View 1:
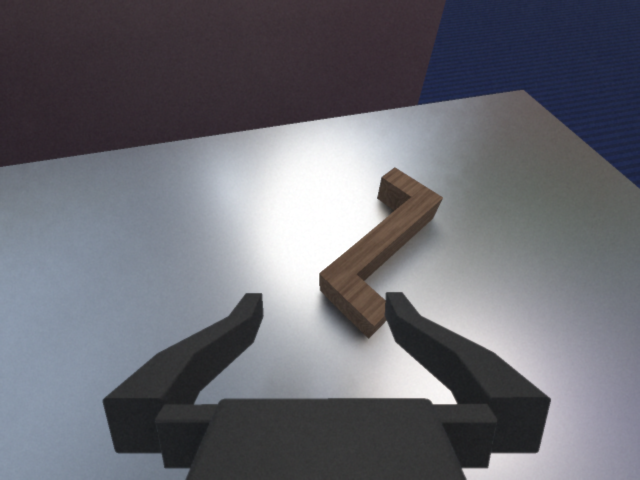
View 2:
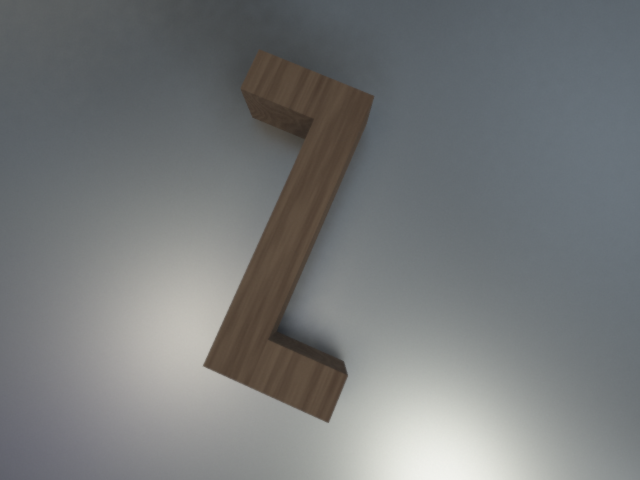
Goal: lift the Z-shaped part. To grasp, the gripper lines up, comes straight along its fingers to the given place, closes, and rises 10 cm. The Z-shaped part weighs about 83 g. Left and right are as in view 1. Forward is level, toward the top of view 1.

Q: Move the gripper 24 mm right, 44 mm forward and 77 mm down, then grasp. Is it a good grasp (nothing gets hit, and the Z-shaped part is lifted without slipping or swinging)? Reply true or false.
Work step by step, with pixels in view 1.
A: Open fingertips: (313, 291) and (391, 290)
Their height above the table: 13 mm
Way in: clear.
The fingers overlap it by 36 mm from their tips.
Width at the pads: 50 mm
Once gripped, the pads press on it head-on.
Weight: about 83 g
Center of mass: (383, 242)
The pads can hold that.
Answer: true
